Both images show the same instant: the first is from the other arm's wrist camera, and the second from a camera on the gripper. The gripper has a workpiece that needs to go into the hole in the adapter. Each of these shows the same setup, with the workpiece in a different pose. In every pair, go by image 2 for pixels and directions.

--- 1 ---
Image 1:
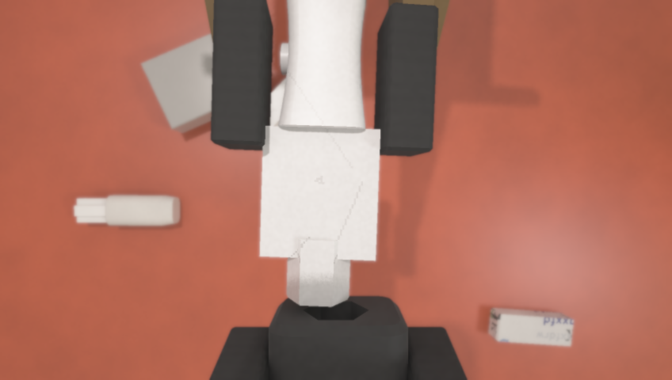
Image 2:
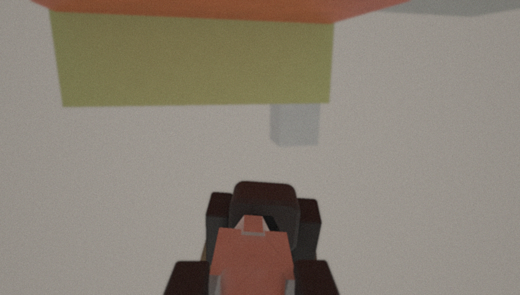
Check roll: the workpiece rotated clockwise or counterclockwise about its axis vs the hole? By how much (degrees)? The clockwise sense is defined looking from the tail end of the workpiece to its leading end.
clockwise, 1°

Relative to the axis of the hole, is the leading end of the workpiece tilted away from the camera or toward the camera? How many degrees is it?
away, 1°

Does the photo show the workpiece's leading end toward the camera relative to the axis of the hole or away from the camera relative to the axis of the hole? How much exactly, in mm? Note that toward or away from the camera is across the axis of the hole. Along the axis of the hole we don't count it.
toward, 1 mm

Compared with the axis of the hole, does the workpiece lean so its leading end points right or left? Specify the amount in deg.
left, 2°

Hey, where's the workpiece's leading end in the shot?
(251, 228)

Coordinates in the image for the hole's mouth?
(262, 229)

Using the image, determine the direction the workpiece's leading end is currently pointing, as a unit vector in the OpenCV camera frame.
[-0.03, -0.25, 0.97]

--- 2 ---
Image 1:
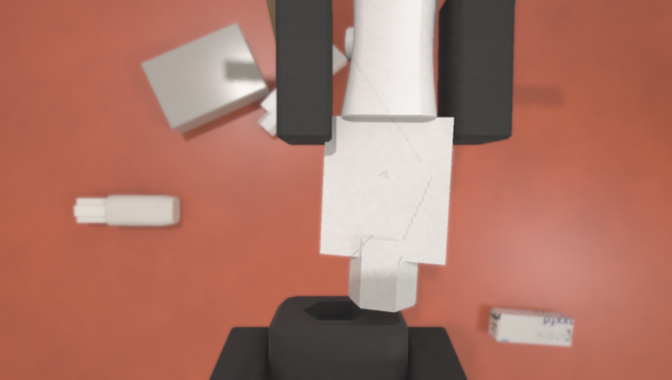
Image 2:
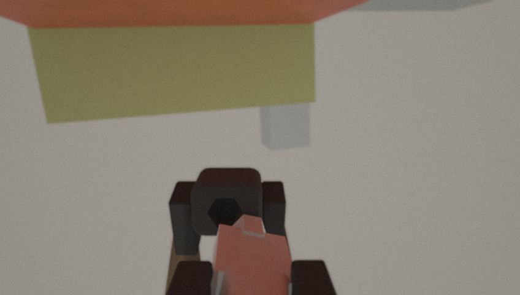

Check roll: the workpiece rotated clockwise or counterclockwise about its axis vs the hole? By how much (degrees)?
clockwise, 14°

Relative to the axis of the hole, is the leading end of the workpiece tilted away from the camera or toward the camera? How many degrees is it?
0°

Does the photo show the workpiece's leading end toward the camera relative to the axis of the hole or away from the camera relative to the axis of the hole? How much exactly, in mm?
away, 3 mm

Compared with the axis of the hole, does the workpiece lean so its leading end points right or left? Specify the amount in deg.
left, 3°

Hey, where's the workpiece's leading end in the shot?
(248, 229)

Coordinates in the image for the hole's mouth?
(225, 212)

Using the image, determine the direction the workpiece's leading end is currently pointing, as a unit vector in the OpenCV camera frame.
[-0.07, -0.25, 0.97]
